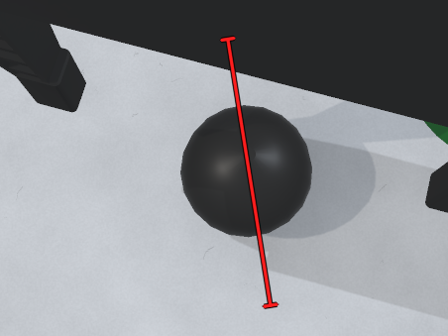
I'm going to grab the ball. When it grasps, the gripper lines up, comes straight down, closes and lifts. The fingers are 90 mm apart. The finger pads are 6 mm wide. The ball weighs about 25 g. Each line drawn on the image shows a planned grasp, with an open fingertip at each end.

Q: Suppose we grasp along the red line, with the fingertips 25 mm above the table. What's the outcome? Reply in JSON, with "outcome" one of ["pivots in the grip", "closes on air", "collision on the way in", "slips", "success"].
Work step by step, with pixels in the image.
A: Open fingertips: [227, 39] and [270, 305]
Way in: clear.
The fingers overlap it by 18 mm from their tips.
Width at the pads: 41 mm
Once gripped, the pads press on it about 10° from head-on.
Weight: about 25 g
Center of mass: [246, 171], 1 mm horizontally from the middle of where it's gripped
The pads can hold that.
Answer: {"outcome": "success"}
